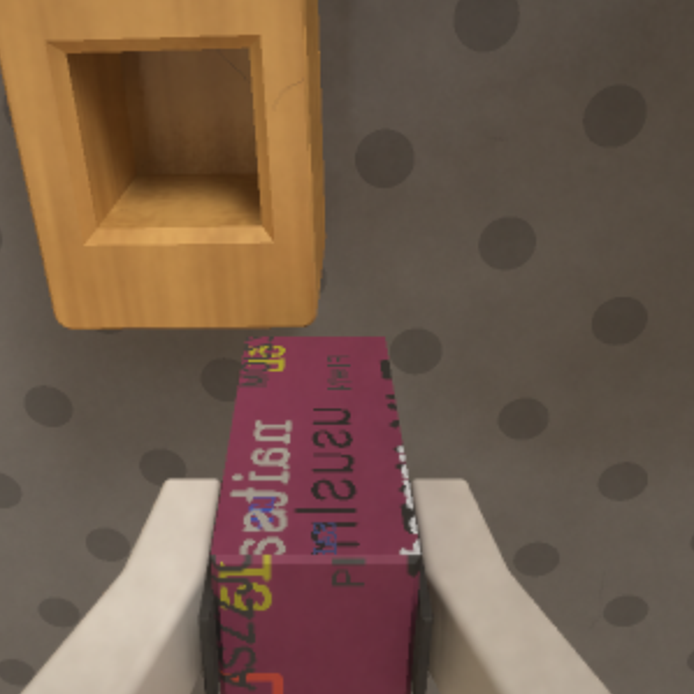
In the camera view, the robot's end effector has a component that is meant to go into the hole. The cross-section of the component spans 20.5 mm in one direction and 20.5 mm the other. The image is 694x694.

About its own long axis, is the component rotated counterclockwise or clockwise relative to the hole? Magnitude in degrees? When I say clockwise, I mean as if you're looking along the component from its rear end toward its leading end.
clockwise, 2.0 degrees

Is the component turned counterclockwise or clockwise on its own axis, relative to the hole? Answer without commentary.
clockwise

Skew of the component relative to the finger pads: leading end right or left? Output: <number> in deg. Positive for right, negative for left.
0.0

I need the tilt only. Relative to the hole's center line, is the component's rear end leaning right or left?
right

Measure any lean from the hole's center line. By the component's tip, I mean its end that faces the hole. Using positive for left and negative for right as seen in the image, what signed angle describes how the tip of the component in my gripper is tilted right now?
2.1°

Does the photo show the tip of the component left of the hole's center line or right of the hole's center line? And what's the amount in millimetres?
right, 31.6 mm

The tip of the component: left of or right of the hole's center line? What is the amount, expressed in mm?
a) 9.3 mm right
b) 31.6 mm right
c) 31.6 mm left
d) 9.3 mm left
b

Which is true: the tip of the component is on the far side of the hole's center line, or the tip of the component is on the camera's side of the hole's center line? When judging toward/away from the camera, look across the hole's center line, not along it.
far side

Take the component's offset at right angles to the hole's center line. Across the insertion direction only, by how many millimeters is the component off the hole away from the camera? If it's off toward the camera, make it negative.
+27.0 mm

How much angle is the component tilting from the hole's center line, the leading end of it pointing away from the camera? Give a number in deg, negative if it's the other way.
3.4

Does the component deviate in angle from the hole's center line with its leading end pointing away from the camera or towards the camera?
away

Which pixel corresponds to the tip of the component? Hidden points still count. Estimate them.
(315, 395)

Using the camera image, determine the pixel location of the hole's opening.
(165, 147)

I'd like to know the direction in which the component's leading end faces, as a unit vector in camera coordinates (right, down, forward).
[0.00, -0.49, 0.87]

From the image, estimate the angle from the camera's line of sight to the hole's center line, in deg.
20.2 degrees

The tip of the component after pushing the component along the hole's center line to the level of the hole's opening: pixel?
(318, 367)

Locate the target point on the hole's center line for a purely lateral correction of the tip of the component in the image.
(152, 165)
